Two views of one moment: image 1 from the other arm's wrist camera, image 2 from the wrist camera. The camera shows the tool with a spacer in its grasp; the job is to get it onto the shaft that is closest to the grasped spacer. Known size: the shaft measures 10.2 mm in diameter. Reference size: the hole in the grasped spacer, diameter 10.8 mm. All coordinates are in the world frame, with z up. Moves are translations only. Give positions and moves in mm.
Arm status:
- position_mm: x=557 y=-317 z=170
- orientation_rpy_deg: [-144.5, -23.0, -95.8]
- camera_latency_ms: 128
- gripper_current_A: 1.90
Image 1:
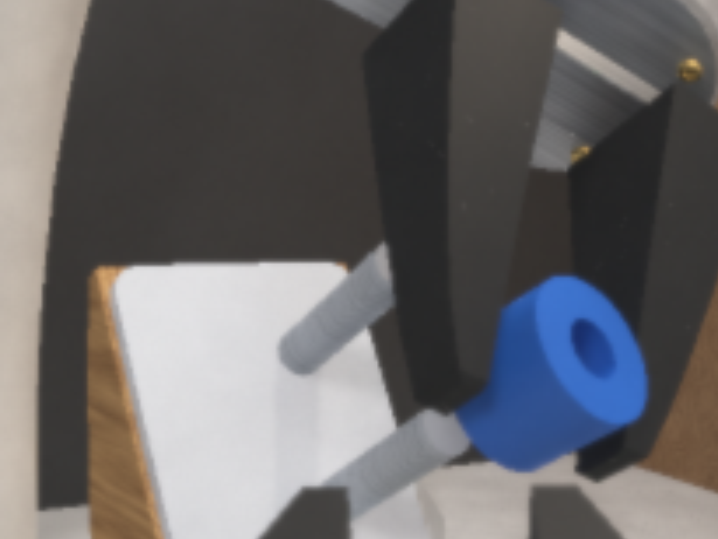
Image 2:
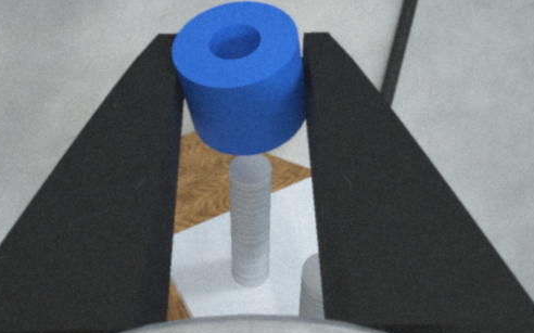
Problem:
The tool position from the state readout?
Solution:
x=557 y=-317 z=170
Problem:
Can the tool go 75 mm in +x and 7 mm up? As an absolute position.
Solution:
x=632 y=-317 z=177
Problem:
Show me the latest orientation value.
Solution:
[-144.5, -23.0, -95.8]
